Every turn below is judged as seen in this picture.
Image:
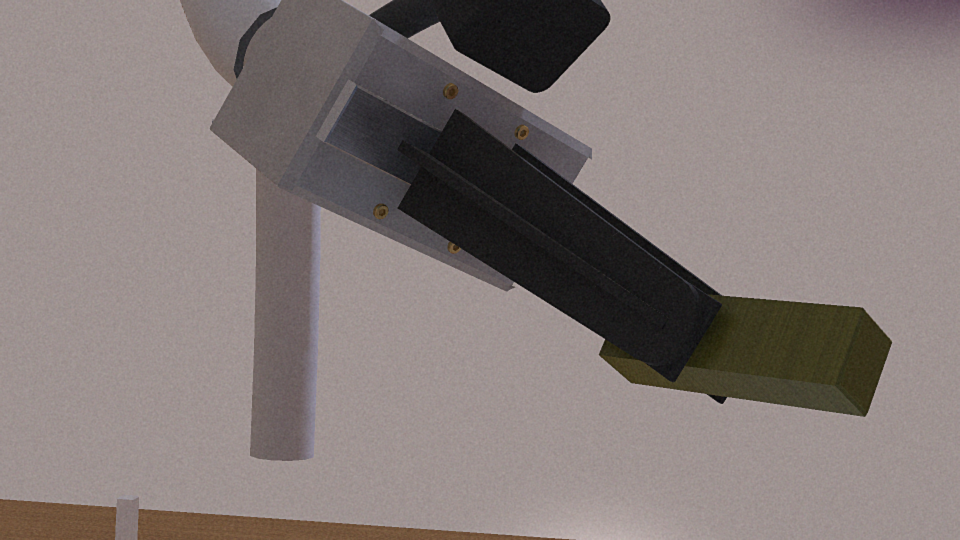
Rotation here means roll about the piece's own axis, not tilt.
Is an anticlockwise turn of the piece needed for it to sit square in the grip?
Yes
